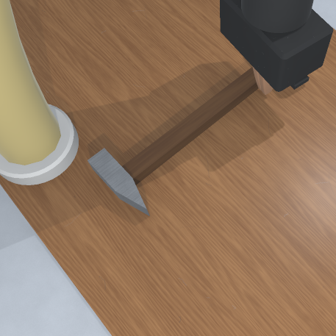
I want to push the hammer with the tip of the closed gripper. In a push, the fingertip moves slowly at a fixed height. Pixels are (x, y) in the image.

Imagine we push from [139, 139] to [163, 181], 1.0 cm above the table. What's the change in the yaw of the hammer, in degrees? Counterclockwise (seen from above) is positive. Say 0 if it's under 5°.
-53
